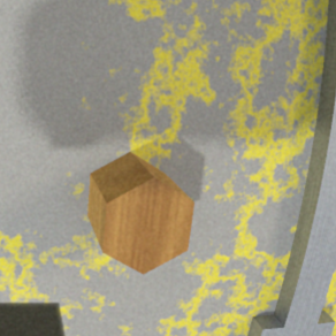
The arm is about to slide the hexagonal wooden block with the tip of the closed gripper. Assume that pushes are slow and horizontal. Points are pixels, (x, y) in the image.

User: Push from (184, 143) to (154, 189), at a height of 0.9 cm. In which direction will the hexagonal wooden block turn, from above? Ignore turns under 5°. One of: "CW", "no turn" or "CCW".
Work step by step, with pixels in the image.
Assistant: In the image, it goes mostly down.
The center of mass is at (137, 210). Projected to the push's height, it's at (131, 201).
The push's line passes right of the center of mass.
Pushing down, right of the center of mass, turns it clockwise.
Answer: CW
